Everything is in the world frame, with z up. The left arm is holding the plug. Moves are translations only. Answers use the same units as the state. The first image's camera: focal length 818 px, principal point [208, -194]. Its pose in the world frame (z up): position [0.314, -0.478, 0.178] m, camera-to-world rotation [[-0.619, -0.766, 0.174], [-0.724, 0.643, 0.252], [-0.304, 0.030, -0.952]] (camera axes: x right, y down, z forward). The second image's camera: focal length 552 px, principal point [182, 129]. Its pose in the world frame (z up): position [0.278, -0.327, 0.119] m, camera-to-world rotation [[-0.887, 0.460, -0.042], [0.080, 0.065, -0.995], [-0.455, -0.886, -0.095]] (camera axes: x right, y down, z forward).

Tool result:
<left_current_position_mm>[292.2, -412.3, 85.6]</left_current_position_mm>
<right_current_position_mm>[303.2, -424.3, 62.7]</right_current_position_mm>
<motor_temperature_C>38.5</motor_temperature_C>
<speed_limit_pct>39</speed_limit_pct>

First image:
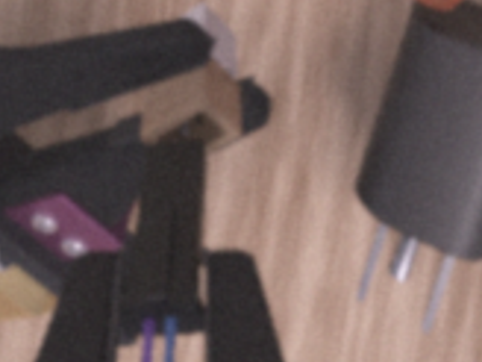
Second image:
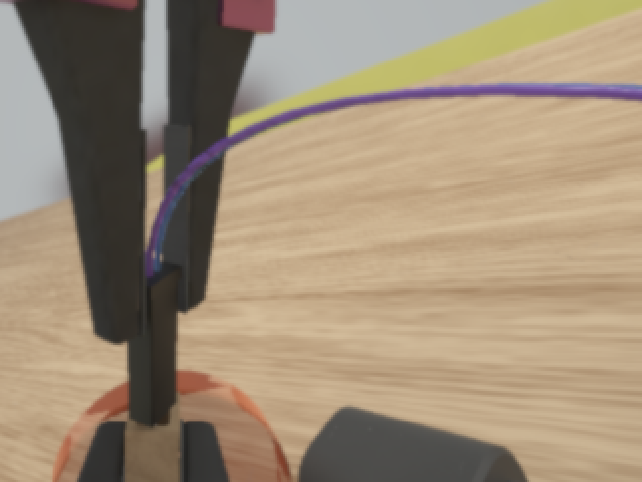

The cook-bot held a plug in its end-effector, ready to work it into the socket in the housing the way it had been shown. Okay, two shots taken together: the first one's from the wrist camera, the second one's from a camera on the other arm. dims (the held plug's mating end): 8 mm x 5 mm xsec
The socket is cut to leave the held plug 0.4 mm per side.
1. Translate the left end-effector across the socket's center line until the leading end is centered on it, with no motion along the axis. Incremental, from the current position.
[-0.2, -2.4, -0.1]

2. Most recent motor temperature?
38.5 C

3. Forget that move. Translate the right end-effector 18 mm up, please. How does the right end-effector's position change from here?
[0.0, 0.0, 18.0]
